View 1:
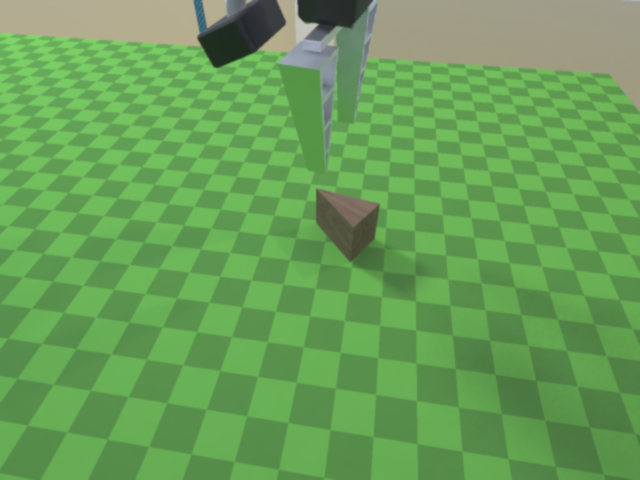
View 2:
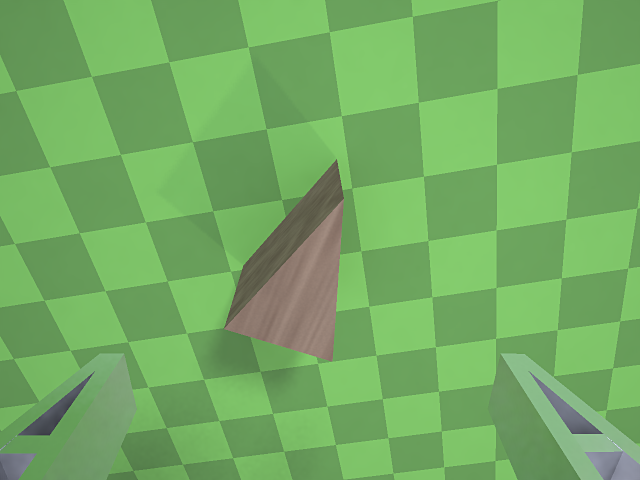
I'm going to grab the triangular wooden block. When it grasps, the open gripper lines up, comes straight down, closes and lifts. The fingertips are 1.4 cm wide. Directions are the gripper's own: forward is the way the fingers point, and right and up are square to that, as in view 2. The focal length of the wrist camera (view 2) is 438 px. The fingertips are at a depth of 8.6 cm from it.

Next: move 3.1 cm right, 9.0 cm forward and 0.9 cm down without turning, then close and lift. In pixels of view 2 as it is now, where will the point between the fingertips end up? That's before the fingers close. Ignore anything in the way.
[392, 232]

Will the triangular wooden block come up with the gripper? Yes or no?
No
